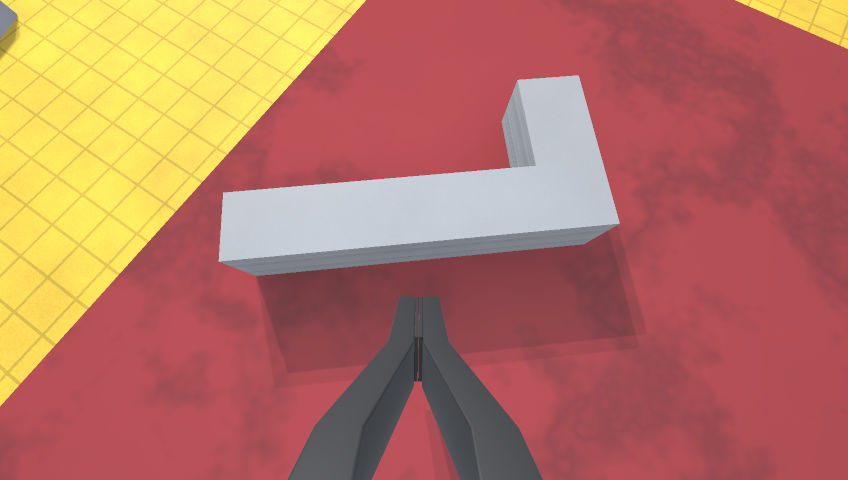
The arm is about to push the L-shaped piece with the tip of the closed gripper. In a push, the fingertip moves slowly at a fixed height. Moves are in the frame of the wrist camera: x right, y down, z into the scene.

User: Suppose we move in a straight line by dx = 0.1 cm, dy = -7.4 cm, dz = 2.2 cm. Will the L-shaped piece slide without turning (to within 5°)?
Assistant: No.

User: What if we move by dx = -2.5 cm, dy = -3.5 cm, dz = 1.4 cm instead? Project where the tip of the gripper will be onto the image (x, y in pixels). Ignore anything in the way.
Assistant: [359, 228]

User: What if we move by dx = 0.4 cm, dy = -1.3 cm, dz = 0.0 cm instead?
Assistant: [429, 284]

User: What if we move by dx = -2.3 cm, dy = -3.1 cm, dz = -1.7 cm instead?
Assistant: [348, 236]

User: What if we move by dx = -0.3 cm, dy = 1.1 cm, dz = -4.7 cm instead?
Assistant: [401, 407]

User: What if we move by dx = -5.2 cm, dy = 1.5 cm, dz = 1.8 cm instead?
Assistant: [300, 343]

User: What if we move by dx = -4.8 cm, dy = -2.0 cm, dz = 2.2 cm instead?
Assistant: [313, 260]
